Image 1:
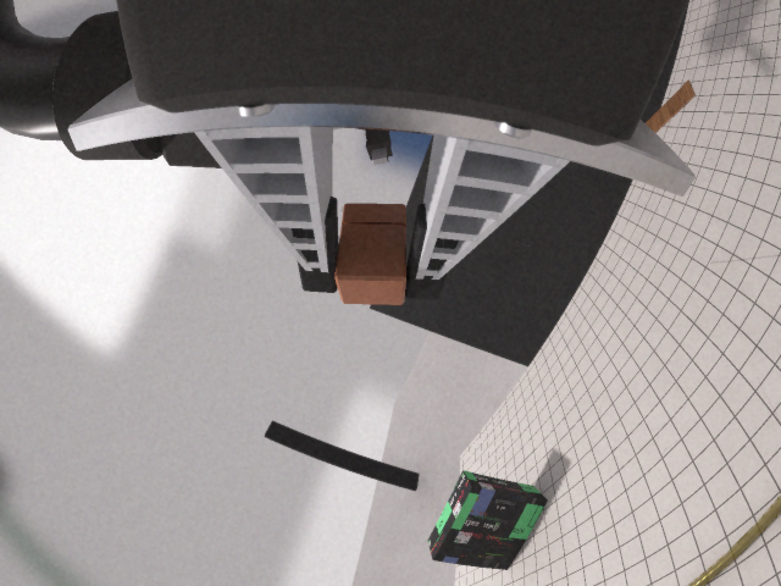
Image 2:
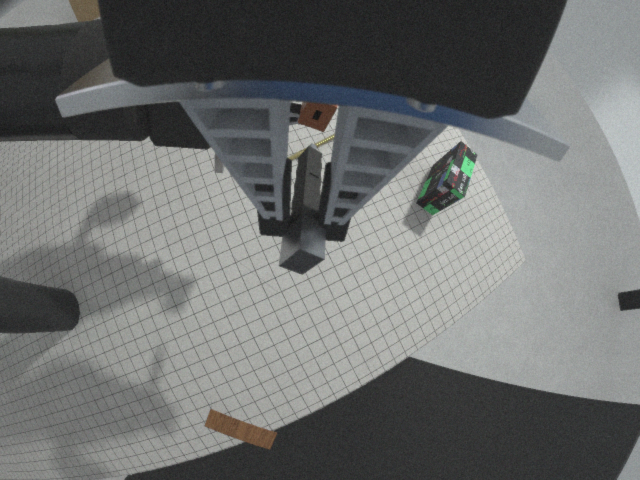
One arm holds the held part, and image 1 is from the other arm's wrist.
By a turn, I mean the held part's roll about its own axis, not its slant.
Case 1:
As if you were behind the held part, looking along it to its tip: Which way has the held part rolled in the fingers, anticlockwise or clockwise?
clockwise
